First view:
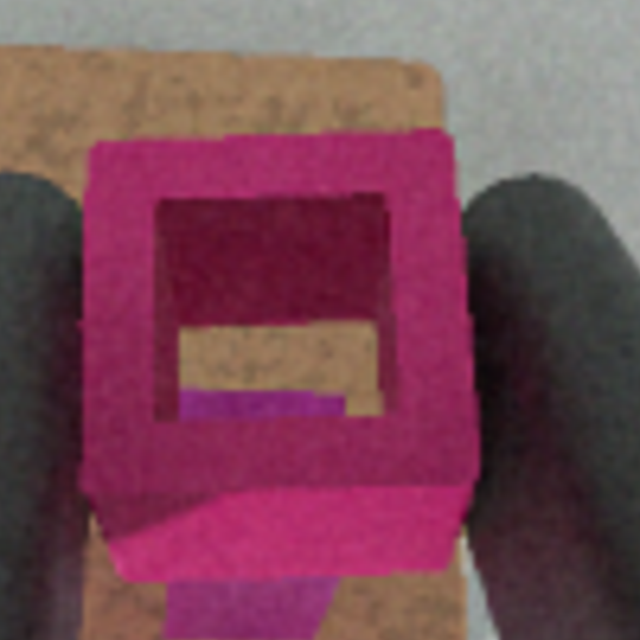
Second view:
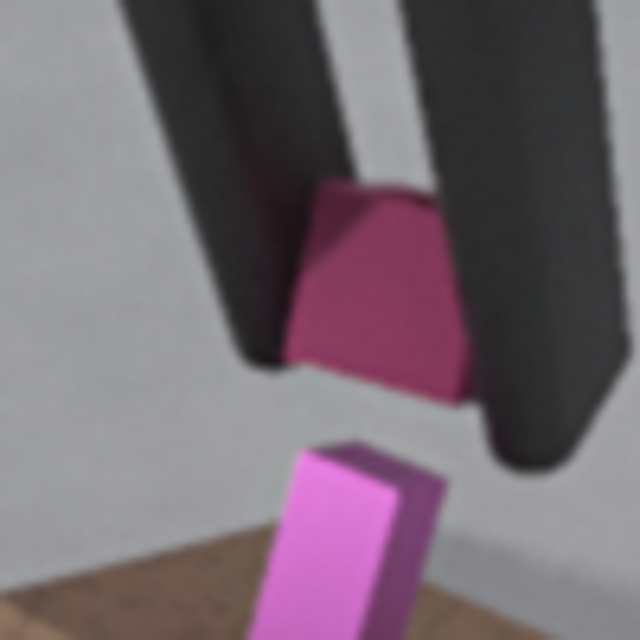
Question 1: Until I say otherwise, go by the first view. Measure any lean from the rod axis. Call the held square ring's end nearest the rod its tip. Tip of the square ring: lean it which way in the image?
Left
